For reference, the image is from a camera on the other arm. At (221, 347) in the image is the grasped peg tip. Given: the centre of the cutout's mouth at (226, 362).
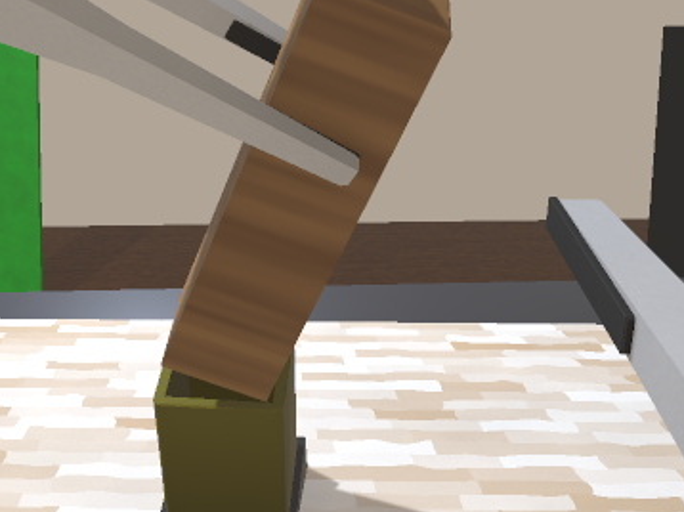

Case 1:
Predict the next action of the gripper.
Tilt the grasped peg's rear end 21° to the left and 6° further from the camera, pivoting on its tip. Shift the grasped peg 1 mm to the right and 6 mm further from the camera. Then guide it straight in.

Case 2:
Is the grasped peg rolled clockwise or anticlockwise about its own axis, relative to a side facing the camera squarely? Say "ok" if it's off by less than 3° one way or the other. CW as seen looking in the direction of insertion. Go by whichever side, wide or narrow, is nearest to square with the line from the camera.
anticlockwise

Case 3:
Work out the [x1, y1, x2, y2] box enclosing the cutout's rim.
[164, 326, 283, 402]

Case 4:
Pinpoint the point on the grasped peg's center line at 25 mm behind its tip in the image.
(256, 270)

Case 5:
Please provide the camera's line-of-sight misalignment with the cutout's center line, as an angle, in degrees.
48°

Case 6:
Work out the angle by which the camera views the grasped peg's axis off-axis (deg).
47°

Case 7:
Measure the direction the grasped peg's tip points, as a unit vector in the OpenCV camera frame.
[-0.33, 0.77, 0.55]

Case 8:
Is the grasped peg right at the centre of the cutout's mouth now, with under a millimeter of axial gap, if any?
no

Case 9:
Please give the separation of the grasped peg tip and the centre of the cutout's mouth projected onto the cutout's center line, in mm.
10 mm

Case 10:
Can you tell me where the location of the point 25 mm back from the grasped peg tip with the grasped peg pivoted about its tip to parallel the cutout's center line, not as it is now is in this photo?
(215, 260)

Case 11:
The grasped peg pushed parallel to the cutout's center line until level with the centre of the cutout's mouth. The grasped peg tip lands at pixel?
(223, 379)
